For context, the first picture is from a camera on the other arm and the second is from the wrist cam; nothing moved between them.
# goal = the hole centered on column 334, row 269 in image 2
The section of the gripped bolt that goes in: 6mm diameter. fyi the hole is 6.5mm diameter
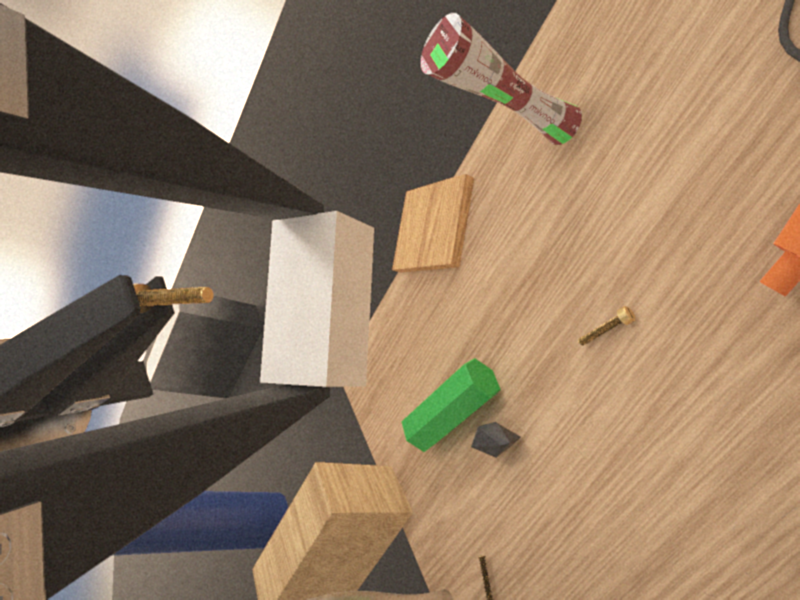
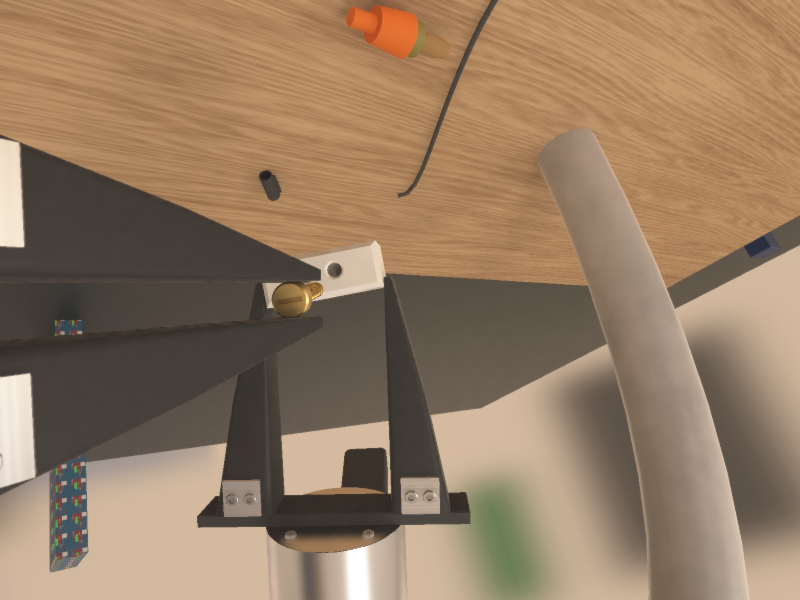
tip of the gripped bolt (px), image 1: [207, 294]
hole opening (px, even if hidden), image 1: [286, 285]
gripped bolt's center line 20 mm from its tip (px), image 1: [168, 296]
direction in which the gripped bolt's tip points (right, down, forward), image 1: [0.90, -0.03, -0.43]
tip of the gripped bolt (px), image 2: [316, 289]
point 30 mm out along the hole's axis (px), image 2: [320, 266]
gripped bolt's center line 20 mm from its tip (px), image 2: [304, 294]
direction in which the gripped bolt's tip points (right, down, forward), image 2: [0.04, -0.10, 0.99]
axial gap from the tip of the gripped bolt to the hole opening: 29.7 mm
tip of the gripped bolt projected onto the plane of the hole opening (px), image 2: [330, 290]
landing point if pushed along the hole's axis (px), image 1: [268, 291]

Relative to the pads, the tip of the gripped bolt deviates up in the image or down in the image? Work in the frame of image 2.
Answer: up

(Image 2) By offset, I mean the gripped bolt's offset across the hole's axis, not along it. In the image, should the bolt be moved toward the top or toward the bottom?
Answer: Top

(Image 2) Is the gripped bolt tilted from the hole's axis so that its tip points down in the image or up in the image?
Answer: up

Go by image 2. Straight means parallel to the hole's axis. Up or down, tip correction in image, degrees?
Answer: Down 5°

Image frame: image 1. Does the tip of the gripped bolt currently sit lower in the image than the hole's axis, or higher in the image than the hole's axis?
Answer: lower

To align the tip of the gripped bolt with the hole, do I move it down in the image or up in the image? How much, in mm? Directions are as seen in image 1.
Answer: 1.6 mm up
